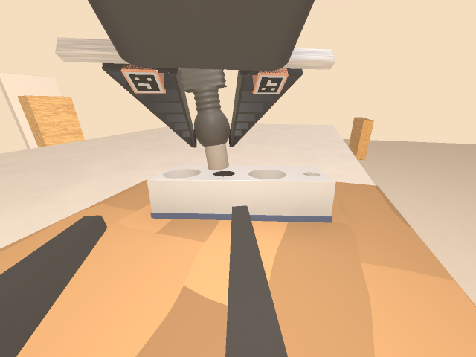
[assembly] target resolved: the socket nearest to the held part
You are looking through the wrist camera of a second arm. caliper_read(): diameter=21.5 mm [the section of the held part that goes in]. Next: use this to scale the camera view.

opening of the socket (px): [224, 173]
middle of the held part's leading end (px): [218, 167]
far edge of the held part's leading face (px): [218, 165]
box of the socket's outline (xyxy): [213, 170, 235, 176]
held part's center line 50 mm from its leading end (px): [210, 117]
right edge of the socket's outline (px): [234, 173]
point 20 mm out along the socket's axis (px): [223, 155]
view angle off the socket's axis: 75°
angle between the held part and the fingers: 60°
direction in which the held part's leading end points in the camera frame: [0.13, 0.94, 0.31]
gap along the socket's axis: 10 mm
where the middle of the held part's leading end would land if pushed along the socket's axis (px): [219, 176]
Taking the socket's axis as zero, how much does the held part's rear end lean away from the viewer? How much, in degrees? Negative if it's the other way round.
0
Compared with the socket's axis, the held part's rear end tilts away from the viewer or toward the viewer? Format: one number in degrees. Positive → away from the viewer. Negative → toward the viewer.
0
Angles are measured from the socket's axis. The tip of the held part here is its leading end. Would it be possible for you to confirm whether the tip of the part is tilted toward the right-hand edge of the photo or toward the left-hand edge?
It is tilted toward the right-hand edge.
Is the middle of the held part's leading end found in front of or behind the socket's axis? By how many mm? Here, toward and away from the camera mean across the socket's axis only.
Hard to tell from this view: probably between 23 mm in front and 5 mm in front. A closer look or another angle would help.
